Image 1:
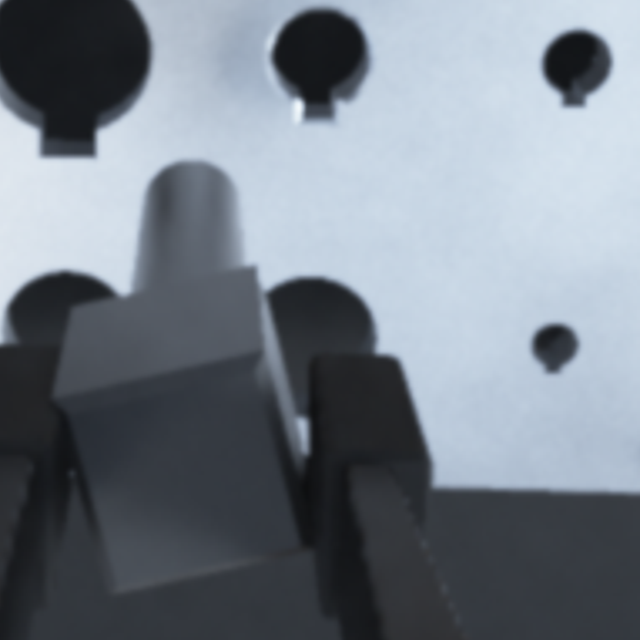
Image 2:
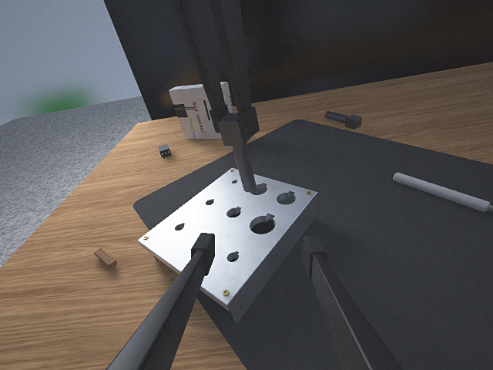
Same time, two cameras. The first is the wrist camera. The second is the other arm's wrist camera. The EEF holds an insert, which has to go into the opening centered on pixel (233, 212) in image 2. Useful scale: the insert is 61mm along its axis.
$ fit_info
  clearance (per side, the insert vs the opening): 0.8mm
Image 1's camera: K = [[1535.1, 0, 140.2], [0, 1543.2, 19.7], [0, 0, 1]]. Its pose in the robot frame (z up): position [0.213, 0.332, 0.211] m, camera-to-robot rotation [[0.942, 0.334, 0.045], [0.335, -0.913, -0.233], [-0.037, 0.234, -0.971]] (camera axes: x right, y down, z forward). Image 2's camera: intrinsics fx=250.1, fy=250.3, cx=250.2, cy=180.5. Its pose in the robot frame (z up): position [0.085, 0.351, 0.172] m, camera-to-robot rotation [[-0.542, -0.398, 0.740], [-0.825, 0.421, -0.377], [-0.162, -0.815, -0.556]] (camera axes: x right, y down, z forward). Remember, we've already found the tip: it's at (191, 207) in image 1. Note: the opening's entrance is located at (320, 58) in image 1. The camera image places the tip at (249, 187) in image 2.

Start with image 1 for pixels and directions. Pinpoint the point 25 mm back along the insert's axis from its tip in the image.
(189, 291)

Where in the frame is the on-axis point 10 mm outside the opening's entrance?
(327, 81)

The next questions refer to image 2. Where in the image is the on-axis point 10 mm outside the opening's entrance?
(231, 203)

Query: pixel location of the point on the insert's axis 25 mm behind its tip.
(243, 162)

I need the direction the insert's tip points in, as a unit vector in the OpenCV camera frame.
[0.19, 0.79, 0.59]

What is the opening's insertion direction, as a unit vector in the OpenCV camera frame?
[0.16, 0.81, 0.56]

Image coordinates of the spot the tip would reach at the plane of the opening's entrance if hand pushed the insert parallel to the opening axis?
(254, 211)

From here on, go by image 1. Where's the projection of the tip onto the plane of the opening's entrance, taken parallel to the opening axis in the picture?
(192, 136)

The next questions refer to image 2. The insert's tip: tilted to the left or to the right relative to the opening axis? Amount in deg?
2° right

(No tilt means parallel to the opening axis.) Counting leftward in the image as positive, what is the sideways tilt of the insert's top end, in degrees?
2°

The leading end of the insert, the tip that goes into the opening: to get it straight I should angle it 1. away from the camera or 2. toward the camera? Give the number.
2

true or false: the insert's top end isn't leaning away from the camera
true

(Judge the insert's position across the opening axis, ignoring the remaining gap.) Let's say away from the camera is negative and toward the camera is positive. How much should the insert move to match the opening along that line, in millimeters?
-4.5 mm

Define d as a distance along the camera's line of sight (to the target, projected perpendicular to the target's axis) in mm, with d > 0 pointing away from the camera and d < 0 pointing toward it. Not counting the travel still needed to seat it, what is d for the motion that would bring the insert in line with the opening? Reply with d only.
4.5

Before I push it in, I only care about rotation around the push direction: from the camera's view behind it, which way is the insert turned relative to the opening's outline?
Counterclockwise

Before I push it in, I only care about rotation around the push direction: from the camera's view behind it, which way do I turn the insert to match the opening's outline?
Clockwise

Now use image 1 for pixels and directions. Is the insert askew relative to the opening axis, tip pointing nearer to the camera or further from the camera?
further
